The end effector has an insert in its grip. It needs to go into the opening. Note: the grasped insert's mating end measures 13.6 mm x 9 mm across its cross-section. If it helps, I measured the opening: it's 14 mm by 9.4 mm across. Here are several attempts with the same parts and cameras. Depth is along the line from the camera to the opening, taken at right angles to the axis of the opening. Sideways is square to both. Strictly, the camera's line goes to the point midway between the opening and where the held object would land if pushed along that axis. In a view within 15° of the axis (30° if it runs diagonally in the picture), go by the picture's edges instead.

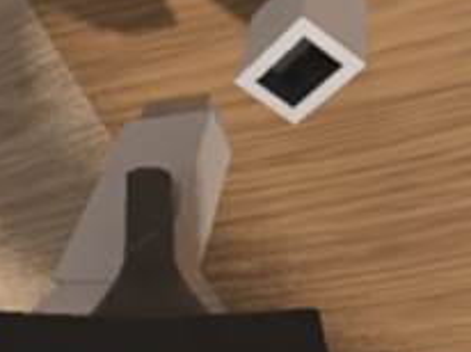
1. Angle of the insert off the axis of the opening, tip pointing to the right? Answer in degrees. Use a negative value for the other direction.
0.0
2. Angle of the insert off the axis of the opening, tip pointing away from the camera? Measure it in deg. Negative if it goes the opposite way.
0.0
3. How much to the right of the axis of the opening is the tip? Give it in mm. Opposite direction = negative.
-18.1
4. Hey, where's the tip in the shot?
[186, 114]
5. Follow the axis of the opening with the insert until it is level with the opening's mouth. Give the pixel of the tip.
[186, 114]

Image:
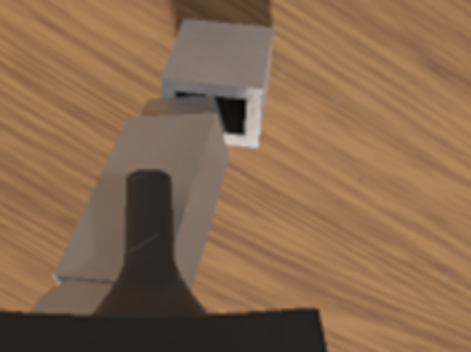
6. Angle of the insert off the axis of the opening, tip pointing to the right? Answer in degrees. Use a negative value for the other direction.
1.3
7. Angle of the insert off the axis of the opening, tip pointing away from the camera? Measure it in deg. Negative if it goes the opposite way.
-2.3
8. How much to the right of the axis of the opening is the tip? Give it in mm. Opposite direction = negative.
-4.3
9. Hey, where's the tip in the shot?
[186, 114]
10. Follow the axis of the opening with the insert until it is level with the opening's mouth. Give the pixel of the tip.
[187, 112]

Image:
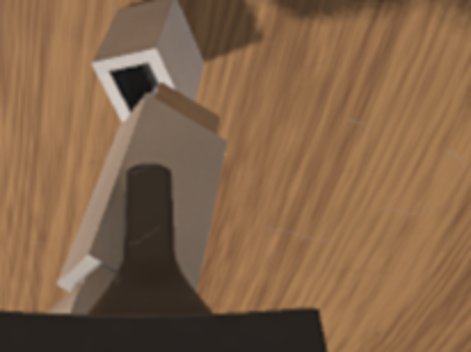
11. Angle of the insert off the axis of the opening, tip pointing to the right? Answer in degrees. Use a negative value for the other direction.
0.5
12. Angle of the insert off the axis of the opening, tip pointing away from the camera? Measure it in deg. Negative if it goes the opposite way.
-0.3
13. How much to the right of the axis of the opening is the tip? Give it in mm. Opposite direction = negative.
8.3
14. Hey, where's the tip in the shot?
[178, 112]
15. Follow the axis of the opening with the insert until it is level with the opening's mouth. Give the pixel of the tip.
[186, 85]

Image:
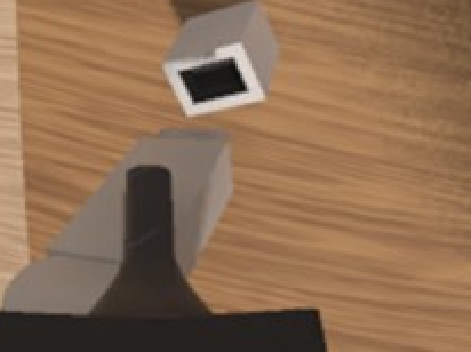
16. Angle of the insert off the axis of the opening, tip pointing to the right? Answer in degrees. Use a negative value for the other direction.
5.6
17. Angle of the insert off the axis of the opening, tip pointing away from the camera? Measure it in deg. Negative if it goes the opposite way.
7.2
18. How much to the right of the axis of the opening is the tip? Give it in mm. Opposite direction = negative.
2.5
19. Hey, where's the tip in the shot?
[197, 147]
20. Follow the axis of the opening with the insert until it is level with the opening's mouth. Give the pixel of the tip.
[219, 95]

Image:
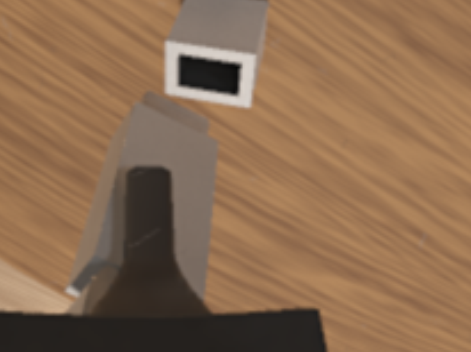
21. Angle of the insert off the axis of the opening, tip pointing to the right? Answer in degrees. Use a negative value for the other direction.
-6.6
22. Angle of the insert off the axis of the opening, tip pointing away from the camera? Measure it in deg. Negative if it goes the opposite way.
6.9
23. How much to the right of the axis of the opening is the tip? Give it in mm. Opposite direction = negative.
-4.7
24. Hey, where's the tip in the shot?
[168, 119]
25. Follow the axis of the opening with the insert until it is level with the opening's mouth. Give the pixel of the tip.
[189, 65]

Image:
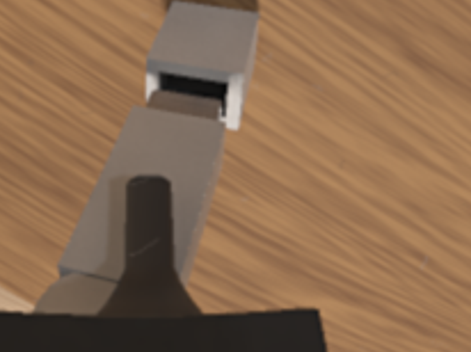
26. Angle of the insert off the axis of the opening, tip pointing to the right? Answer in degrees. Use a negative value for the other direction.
0.0
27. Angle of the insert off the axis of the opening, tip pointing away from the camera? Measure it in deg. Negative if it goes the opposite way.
0.0
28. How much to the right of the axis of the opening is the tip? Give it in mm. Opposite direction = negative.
0.0
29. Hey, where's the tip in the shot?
[186, 112]
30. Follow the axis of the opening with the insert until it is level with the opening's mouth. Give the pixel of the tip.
[192, 95]

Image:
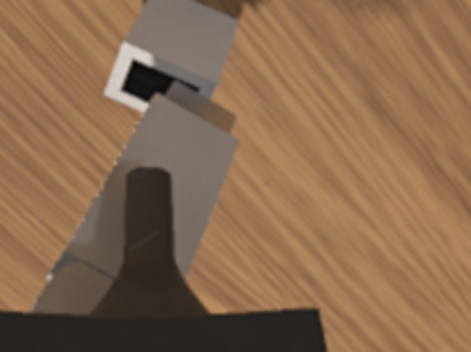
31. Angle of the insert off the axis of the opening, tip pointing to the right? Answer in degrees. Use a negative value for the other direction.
3.3
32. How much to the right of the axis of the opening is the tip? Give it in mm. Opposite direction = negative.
8.3
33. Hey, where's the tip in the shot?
[196, 111]
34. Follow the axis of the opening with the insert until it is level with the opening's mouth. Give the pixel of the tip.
[198, 107]

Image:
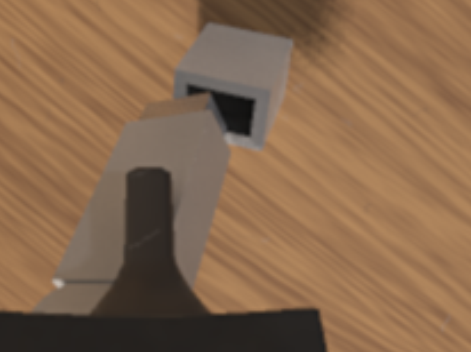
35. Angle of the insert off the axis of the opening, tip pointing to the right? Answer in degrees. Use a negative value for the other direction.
-8.3
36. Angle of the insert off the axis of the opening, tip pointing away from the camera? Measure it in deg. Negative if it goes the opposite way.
-4.7
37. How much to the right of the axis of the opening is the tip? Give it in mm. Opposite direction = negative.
-5.0
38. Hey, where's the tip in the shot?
[186, 114]
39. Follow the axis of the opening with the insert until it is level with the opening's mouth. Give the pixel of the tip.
[193, 103]
